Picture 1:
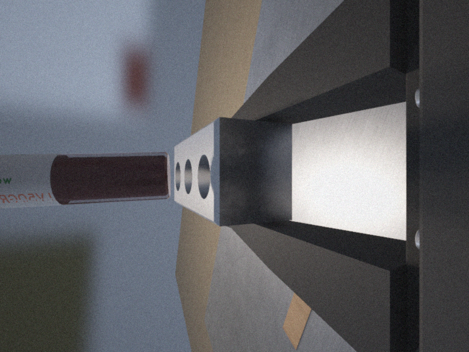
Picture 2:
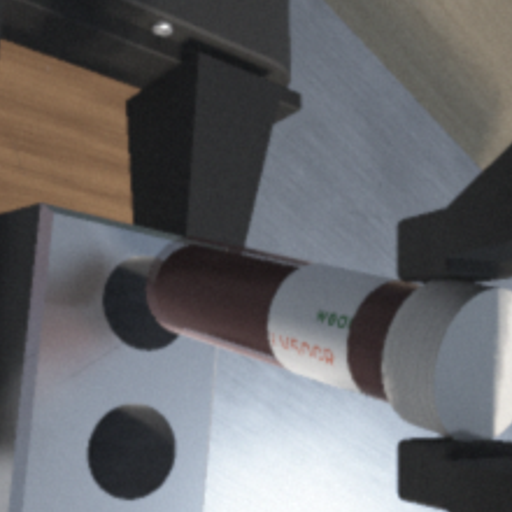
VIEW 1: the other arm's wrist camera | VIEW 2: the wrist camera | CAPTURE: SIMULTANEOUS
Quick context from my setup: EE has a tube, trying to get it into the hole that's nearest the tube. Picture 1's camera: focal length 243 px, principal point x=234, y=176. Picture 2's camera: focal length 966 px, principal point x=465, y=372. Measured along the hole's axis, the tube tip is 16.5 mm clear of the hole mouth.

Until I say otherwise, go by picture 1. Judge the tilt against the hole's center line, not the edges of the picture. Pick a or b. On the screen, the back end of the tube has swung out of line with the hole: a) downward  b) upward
a

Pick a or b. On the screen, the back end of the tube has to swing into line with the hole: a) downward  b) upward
b
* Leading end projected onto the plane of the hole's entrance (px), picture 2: x=146, y=290

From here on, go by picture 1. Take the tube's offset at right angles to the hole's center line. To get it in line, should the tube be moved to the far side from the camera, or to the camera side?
To the far side from the camera, 2.9 mm.

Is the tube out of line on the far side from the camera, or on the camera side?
On the camera side, 2.9 mm.
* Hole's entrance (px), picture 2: x=147, y=303
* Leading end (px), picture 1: x=169, y=175
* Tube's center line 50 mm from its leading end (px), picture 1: x=41, y=180
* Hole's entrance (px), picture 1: x=203, y=176

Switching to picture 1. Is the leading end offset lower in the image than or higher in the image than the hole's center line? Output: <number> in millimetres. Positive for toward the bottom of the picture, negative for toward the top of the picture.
-0.6
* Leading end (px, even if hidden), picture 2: x=187, y=285
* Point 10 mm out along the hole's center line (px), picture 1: x=182, y=176

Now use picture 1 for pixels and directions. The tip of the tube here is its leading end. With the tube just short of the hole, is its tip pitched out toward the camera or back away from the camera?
Out toward the camera
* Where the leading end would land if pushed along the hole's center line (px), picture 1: x=205, y=175
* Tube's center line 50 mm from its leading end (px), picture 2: x=343, y=327
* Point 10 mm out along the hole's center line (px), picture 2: x=172, y=300
